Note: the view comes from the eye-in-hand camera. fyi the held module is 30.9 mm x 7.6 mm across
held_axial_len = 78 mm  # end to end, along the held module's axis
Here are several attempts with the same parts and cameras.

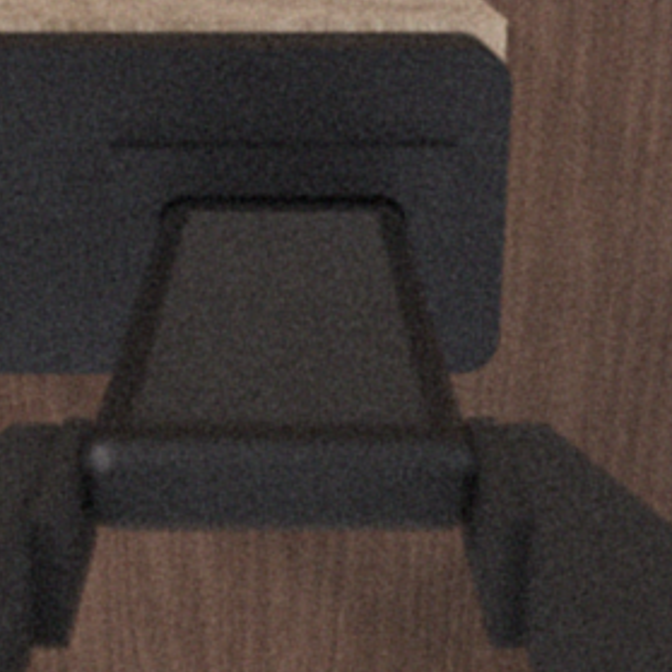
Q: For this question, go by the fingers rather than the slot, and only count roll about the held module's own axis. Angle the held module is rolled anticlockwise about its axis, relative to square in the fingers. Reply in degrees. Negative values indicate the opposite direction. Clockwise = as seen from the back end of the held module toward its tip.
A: 0
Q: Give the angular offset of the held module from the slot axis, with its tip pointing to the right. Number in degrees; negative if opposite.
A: 0
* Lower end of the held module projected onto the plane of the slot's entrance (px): (282, 228)
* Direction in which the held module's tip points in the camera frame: [0.01, -0.33, 0.94]
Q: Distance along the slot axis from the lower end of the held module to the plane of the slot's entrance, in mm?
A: Unclear from nearly end-on: roughly 0 to 8 mm. A look from the side would settle it.

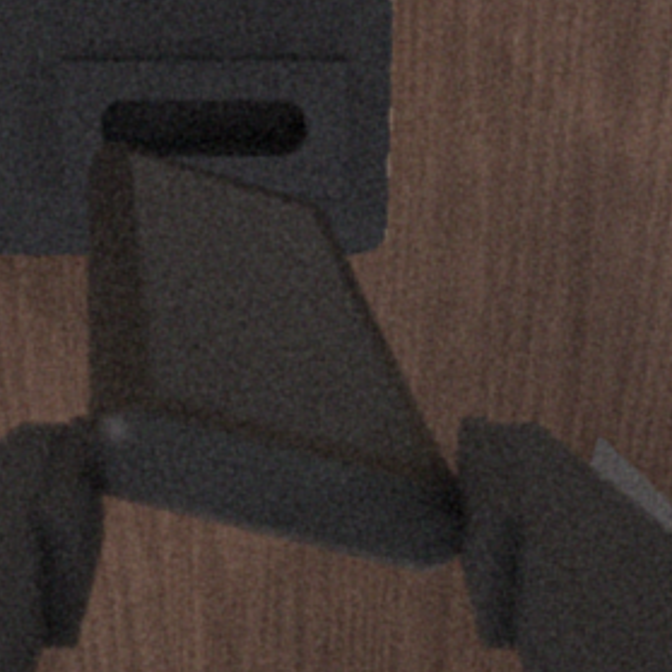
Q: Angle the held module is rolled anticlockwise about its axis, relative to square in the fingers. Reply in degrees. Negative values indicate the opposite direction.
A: -19
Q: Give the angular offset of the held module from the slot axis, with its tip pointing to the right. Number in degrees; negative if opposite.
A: -7
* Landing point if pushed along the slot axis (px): (222, 128)
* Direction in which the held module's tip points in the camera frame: [-0.12, -0.40, 0.91]
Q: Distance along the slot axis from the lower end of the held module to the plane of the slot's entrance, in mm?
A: Unclear from nearly end-on: roughly 29 to 53 mm. A look from the side would settle it.

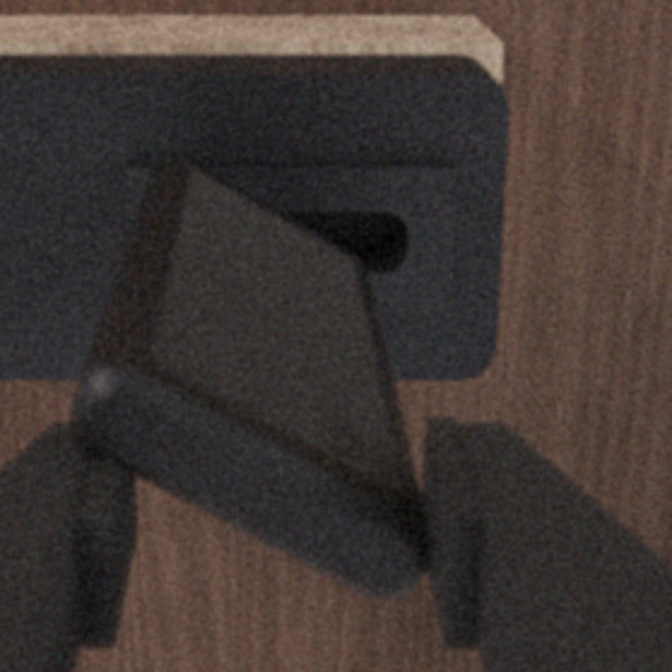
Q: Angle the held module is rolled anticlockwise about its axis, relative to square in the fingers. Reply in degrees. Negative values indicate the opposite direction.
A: -31
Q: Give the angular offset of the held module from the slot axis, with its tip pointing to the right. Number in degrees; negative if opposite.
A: -1
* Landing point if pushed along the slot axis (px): (259, 209)
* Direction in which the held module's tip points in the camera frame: [-0.01, -0.34, 0.94]
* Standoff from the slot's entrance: 11 mm
